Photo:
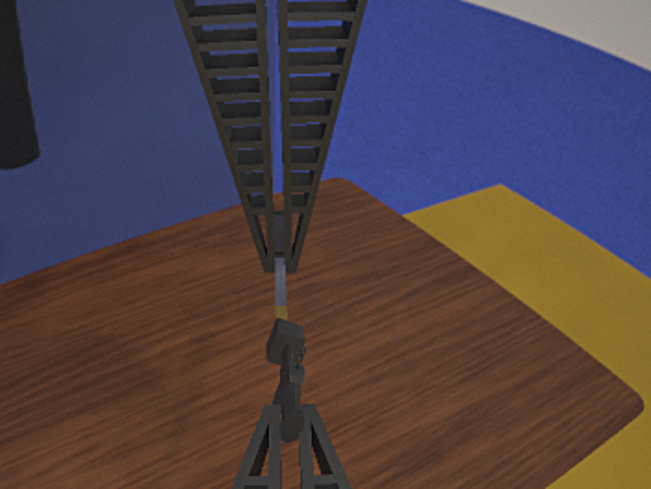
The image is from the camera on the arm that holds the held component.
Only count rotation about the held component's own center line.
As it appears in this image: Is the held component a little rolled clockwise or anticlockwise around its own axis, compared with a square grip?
clockwise
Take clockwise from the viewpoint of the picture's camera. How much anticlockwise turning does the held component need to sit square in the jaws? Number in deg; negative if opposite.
21.4
